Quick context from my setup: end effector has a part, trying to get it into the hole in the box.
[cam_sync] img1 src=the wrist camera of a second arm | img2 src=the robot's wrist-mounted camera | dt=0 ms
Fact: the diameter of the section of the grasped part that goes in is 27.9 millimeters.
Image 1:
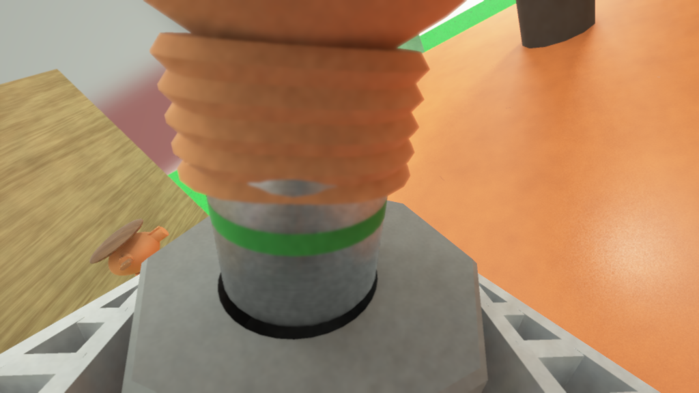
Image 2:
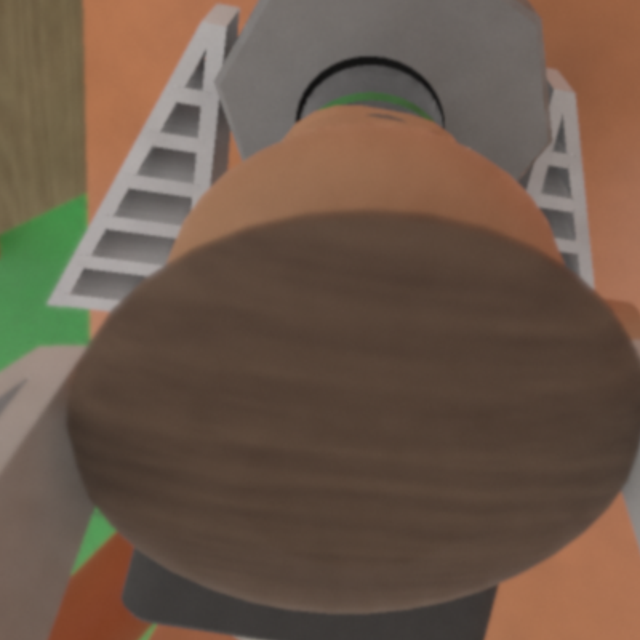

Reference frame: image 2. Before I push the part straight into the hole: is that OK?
Yes. It's lined up and straight, so slide it straight in.
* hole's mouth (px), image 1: (301, 269)
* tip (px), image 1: (302, 266)
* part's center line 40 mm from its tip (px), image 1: (299, 23)
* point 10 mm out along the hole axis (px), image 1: (300, 226)
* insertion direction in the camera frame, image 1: [-0.07, 0.88, 0.48]
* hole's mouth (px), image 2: (370, 127)
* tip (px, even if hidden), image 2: (372, 130)
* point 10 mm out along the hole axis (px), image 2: (370, 150)
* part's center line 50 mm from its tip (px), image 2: (370, 290)
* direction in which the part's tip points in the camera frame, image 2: [-0.07, -0.51, 0.86]
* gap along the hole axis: 1.0 mm
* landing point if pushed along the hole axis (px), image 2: (372, 128)
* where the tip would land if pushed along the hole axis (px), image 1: (302, 270)
